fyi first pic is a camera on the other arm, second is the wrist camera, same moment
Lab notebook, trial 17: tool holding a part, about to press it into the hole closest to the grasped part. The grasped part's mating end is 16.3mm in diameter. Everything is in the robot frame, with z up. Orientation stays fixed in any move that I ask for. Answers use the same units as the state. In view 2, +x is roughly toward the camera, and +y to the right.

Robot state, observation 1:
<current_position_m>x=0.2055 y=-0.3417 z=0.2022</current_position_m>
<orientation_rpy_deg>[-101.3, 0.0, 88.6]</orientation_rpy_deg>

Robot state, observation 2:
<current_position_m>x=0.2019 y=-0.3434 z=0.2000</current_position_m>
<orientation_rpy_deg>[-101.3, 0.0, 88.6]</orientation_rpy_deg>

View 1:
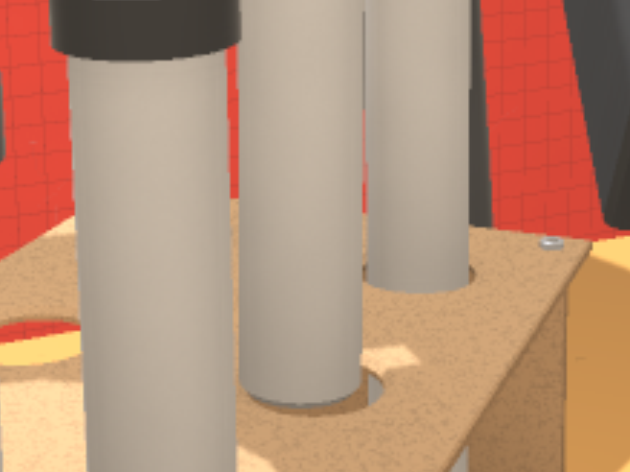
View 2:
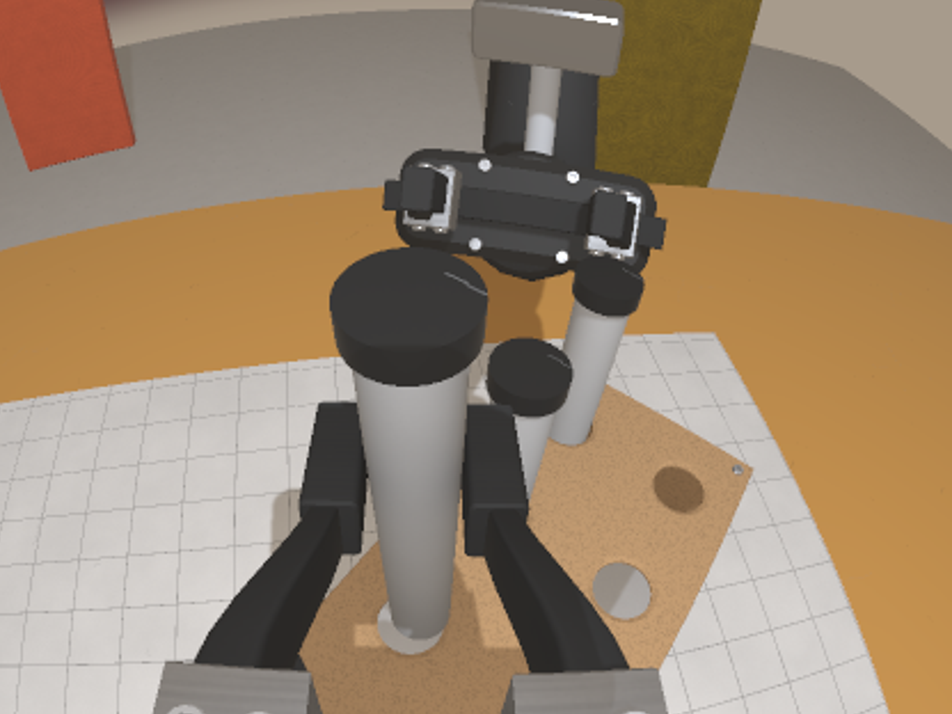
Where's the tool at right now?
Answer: x=0.2019 y=-0.3434 z=0.2000
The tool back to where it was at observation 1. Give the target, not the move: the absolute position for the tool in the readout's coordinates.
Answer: x=0.2055 y=-0.3417 z=0.2022
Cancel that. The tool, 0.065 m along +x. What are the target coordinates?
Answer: x=0.2669 y=-0.3434 z=0.2000
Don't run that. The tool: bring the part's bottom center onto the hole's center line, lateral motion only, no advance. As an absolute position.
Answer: x=0.2041 y=-0.3461 z=0.2000
